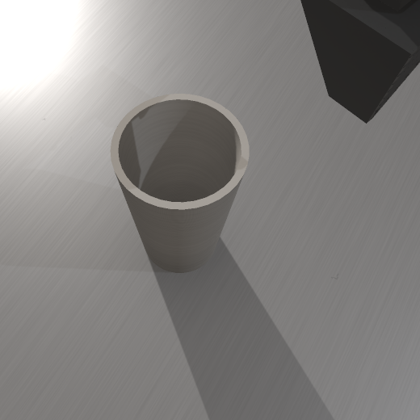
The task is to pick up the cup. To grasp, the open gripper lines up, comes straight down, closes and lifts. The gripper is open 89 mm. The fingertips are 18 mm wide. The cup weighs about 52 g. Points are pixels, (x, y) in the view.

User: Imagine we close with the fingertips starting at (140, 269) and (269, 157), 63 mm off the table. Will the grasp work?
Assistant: Yes.
